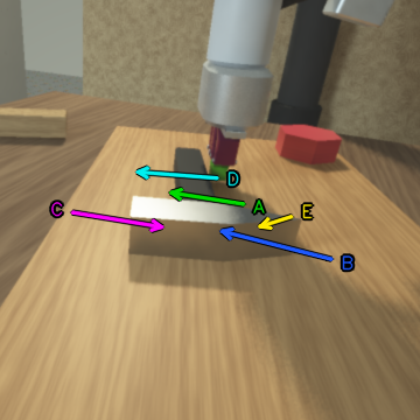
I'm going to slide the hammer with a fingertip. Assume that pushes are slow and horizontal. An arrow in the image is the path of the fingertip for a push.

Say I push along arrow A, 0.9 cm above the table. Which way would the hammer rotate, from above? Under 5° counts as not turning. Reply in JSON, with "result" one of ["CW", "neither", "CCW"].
{"result": "CCW"}
